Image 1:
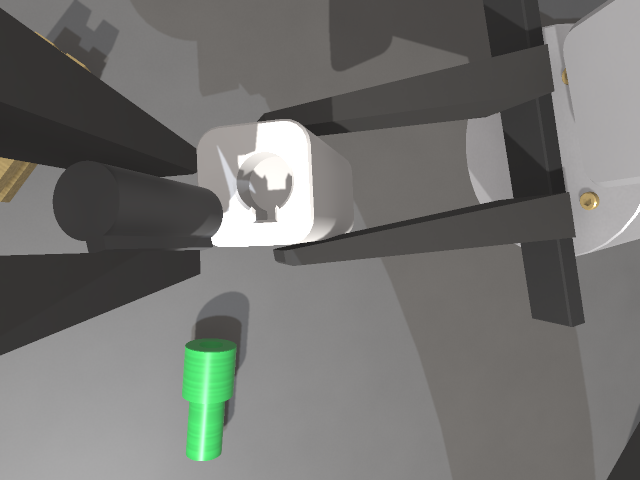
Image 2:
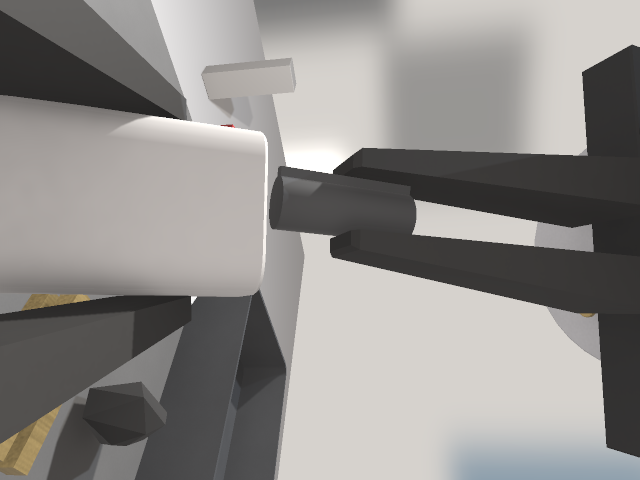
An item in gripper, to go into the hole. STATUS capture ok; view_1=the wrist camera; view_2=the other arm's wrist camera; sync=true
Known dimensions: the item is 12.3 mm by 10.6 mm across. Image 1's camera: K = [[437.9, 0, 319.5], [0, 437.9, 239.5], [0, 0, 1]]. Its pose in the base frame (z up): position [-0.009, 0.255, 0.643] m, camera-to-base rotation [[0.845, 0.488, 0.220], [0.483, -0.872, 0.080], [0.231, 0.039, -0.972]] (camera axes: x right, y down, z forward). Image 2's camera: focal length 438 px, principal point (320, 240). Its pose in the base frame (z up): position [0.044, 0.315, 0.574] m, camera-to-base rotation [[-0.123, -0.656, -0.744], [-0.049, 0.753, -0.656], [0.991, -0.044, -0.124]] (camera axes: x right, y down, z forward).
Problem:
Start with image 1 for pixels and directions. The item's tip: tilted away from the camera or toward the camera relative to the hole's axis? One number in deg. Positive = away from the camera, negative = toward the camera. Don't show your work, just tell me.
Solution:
0
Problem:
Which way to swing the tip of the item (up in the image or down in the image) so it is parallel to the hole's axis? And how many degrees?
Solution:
2 degrees up
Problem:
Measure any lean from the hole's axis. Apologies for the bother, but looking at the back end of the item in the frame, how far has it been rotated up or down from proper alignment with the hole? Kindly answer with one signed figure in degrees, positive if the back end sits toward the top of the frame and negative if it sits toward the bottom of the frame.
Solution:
+2°
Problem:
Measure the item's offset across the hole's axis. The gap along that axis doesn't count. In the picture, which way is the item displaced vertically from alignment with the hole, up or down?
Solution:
Down
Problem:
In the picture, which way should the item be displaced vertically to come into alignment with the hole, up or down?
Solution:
Up
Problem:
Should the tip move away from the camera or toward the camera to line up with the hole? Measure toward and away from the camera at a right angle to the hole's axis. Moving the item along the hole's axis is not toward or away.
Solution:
toward
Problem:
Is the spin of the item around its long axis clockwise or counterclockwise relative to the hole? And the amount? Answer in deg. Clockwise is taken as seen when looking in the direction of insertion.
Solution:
14 degrees counterclockwise
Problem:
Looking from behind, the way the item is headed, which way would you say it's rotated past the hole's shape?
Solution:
Counterclockwise.
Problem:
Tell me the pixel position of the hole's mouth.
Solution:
(262, 181)
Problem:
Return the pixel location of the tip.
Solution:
(198, 214)
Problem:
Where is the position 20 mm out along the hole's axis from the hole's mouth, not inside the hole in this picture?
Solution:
(214, 169)
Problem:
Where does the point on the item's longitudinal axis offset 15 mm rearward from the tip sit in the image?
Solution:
(149, 208)
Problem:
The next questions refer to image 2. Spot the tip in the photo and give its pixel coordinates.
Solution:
(275, 202)
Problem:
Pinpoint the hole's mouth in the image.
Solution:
(252, 220)
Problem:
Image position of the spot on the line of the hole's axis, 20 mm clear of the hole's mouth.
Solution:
(363, 228)
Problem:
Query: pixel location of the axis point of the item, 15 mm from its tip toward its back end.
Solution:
(346, 211)
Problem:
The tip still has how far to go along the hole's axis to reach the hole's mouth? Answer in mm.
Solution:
6.6 mm
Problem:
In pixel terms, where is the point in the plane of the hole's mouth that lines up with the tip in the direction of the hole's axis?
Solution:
(241, 199)
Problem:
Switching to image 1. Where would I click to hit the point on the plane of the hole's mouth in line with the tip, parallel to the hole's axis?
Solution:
(214, 215)
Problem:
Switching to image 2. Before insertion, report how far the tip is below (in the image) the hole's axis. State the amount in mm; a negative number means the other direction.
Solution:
-3.6
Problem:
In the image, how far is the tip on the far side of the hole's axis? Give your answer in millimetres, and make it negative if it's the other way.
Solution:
+12.2
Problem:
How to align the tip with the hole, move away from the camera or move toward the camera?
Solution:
toward
